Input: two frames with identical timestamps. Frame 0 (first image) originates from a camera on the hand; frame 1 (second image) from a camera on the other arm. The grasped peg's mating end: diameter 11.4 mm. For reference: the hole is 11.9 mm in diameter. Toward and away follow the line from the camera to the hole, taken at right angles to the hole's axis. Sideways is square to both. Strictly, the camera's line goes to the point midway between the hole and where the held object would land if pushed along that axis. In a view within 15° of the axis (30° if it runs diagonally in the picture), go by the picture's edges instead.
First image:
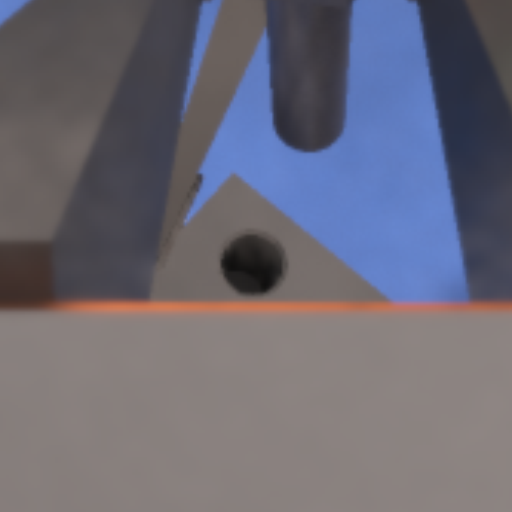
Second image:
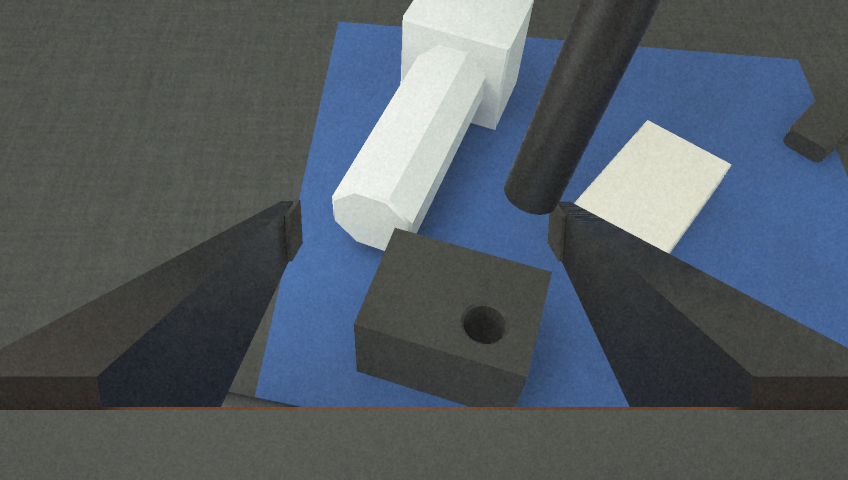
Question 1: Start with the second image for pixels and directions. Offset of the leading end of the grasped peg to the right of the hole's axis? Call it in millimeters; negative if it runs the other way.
2.4
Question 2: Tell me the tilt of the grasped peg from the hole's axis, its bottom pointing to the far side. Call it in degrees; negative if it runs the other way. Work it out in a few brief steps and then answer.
If it were straight, the grasped peg would be seen about 41° from end-on
It's seen about 51° from end-on
Its top leans 51 - 41 = 10° to the far side, so its bottom points to the near side
Answer: -10
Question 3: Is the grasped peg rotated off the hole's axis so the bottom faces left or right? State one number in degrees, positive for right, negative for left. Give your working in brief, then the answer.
Bottom at [531, 194]
30 mm back along its center line: [588, 69]
If it were straight, that would be at [563, 79]
The difference has a component of 21.7 px right
At about 6.01 px/mm, that's 21.7 / 6.01 = 3.6 mm
Its top leans asin(3.6 / 30) = 7° that way, so its bottom points left
Answer: -7
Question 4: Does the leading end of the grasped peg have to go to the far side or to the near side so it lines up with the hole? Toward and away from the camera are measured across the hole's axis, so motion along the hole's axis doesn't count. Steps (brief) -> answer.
The second image: bottom at [531, 194], hole at [485, 323]
The first image: bottom at [309, 118], hole at [252, 262]
Let g be the gap along the axis, d the offset away from the second image's camera, and s the offset to the right in the second image
s ≈ 2.4 mm
In the second image it looks 27.4 mm out along the axis: 0.5 g + 0.87 d - 0.01 s = 27.4
In the first image it looks 23.7 mm out along the axis: 0.36 g - 0.91 d + 0.22 s = 23.7
Solving: g = 58.7 mm, d = -2.2 mm
Answer: Far side
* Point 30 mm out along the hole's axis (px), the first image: [280, 204]
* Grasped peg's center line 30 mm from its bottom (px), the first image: [309, 35]
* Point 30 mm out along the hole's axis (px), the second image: [501, 262]
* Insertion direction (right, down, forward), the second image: [-0.05, 0.60, 0.80]
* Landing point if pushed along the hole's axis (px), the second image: [491, 331]
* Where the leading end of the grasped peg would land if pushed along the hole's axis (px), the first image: [249, 247]
